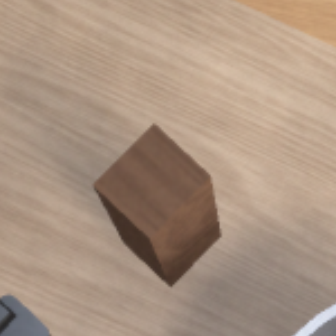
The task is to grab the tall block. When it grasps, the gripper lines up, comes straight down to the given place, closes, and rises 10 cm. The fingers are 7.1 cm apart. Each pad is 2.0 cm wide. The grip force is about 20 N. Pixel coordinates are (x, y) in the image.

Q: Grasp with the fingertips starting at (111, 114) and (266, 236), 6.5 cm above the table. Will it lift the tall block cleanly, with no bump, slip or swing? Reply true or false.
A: true
